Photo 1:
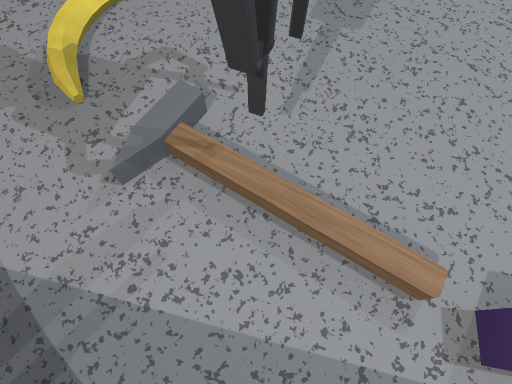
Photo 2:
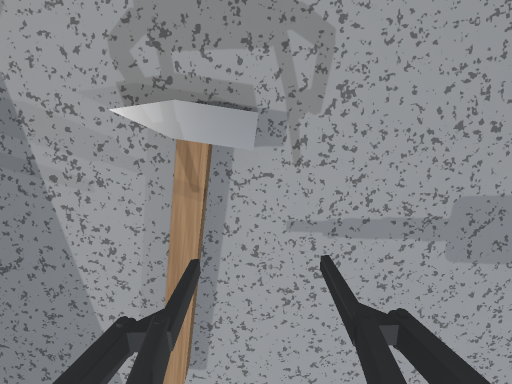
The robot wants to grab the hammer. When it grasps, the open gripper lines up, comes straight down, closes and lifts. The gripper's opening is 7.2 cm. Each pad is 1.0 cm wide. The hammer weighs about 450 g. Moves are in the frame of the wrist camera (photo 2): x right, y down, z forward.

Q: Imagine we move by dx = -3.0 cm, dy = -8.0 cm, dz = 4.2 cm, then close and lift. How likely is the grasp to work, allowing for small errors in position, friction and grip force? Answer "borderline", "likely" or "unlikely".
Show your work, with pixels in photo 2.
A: Open fingertips: (172, 144) and (267, 141)
Their height above the table: 0.7 cm
Way in: clear.
The fingers overlap it by 1.9 cm from their tips.
Width at the pads: 5.6 cm
Once gripped, the pads press on it head-on.
Weight: about 450 g
Center of mass: (198, 145), 1.6 cm horizontally from the middle of where it's gripped
The pads can hold that.
Answer: likely
